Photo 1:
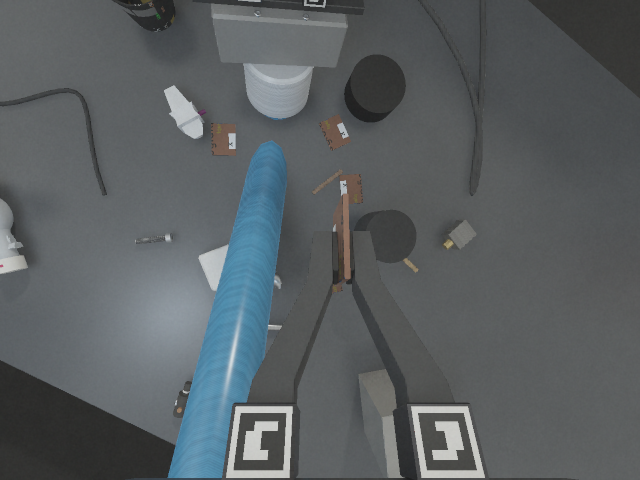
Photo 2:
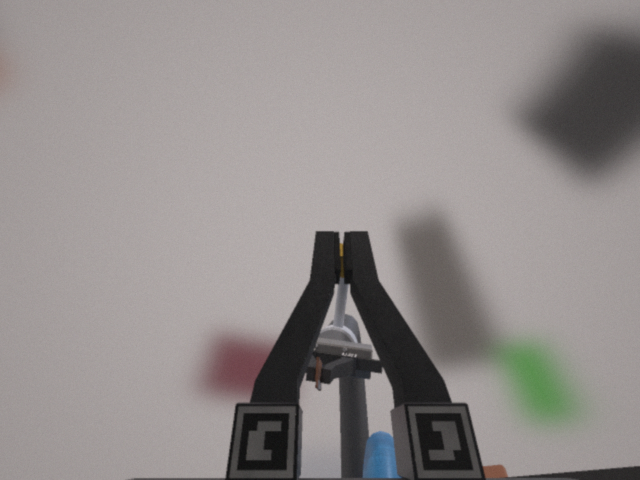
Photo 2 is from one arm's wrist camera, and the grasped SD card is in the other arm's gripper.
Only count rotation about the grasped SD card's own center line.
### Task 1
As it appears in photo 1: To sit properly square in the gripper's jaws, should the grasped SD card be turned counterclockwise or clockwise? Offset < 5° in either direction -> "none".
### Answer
Counterclockwise
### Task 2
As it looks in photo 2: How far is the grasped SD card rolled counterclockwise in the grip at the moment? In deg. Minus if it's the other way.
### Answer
6
